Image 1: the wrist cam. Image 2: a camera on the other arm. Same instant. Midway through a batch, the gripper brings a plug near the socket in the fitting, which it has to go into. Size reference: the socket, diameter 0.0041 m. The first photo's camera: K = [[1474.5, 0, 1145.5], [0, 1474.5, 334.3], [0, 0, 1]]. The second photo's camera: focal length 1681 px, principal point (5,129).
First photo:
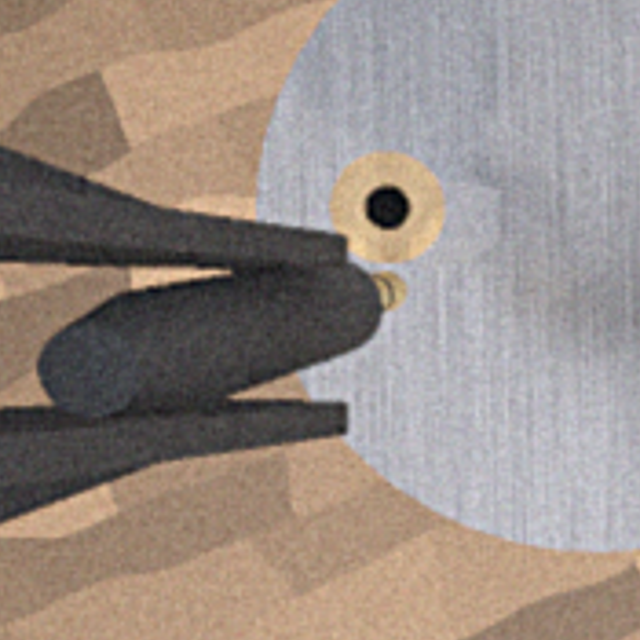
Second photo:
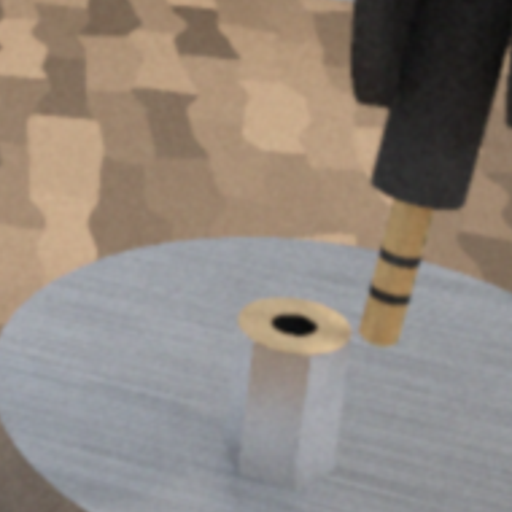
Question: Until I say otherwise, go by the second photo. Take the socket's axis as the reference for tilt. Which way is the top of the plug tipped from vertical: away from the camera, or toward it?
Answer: away

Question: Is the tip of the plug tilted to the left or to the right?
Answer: The tip is tilted to the left.

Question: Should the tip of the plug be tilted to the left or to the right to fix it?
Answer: The tip should be tilted to the right.

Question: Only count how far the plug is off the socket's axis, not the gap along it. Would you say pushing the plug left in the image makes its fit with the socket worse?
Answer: No

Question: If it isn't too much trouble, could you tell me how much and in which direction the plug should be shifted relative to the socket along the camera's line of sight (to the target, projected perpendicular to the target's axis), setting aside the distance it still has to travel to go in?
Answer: 1 mm away from the camera

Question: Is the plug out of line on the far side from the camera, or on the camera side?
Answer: On the camera side, 1 mm.
